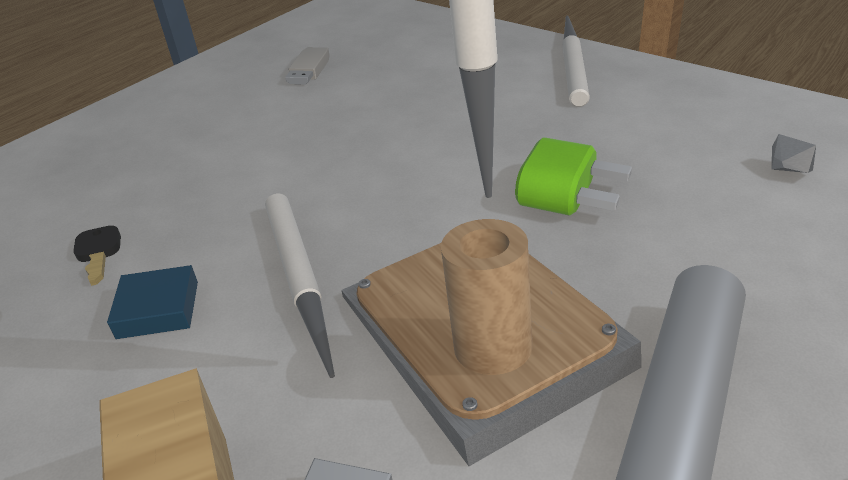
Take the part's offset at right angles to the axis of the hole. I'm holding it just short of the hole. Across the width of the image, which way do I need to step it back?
To the left.
